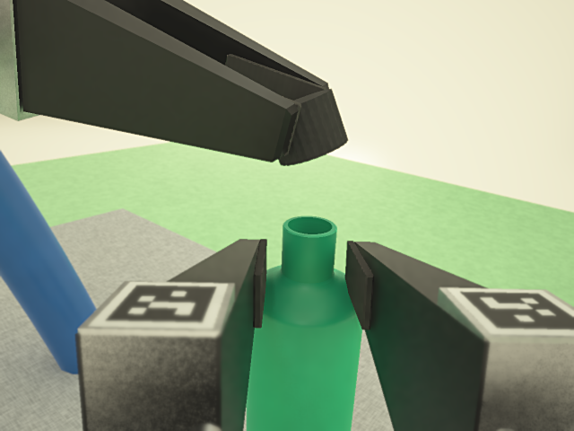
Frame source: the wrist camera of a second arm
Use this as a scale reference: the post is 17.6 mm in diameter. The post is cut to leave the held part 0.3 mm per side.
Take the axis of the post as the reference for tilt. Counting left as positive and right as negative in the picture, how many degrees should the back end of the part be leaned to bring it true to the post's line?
-22°

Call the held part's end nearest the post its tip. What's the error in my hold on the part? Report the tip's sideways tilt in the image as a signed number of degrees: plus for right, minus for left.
22°

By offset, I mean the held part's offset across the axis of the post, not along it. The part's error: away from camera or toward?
Away from the camera.

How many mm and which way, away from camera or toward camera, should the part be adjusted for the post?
4 mm toward the camera.

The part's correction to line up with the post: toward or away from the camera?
Toward
